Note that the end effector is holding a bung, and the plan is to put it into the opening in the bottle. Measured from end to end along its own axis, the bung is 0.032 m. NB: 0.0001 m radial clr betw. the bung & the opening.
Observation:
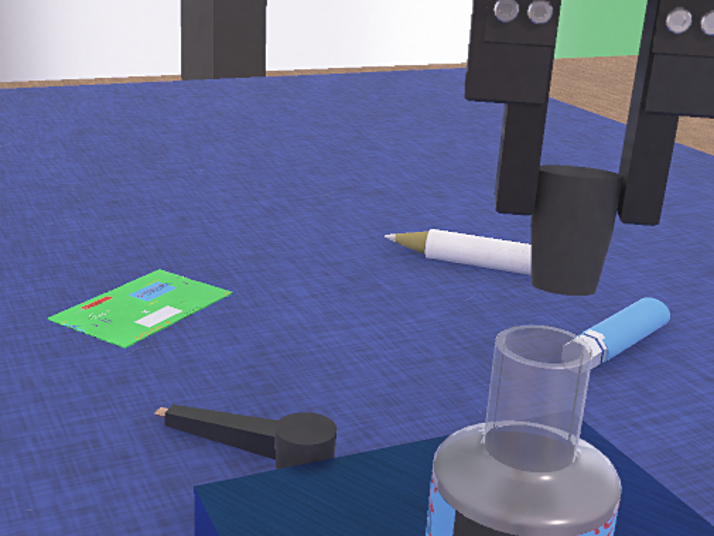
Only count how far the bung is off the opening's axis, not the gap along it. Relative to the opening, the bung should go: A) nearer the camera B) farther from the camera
A
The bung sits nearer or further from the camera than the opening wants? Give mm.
Further, 4 mm.
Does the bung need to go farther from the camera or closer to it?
Closer to the camera, by 4 mm.
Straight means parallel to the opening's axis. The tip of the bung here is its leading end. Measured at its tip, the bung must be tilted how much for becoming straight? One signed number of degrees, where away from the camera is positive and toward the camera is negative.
+8°
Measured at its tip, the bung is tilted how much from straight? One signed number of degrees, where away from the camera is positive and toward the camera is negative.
-8°
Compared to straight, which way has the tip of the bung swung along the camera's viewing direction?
Toward the camera
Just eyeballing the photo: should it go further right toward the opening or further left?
It should go further left.
